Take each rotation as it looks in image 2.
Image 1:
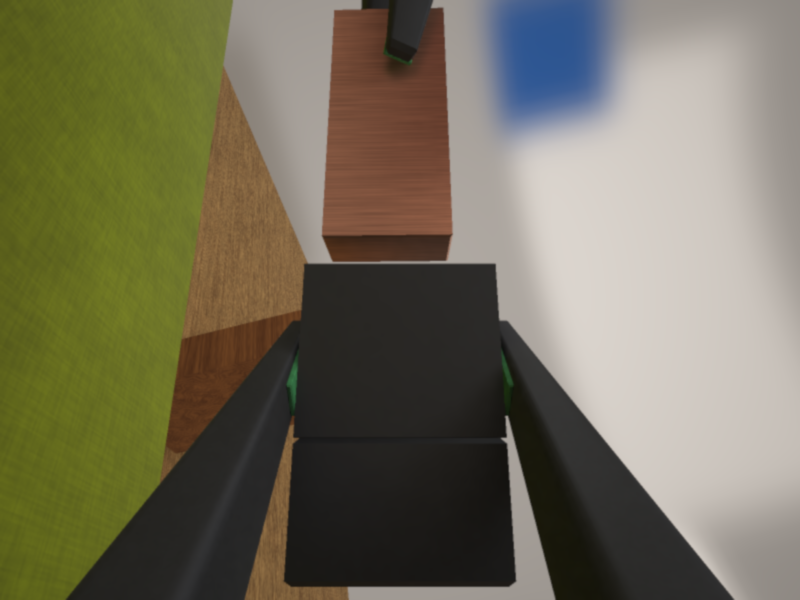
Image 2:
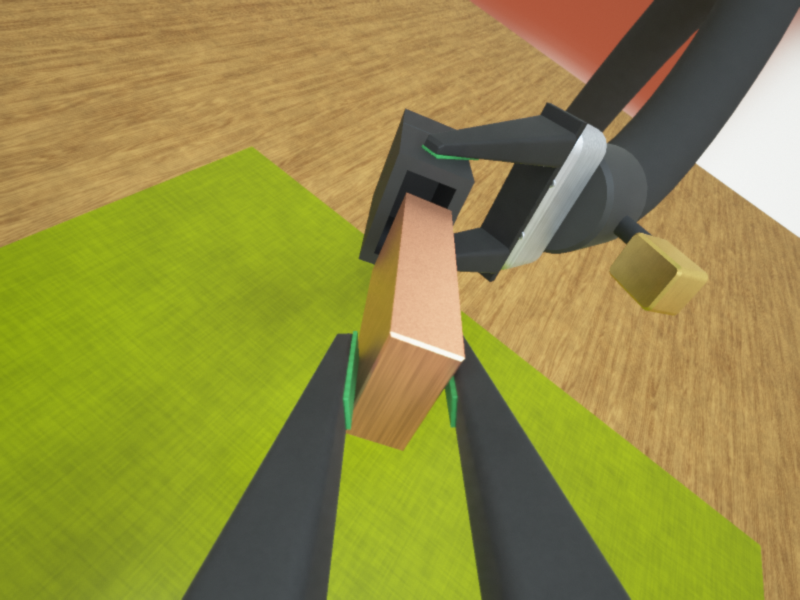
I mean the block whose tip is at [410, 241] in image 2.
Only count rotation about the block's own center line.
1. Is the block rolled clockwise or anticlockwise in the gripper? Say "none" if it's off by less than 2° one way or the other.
clockwise
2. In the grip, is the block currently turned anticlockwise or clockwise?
clockwise
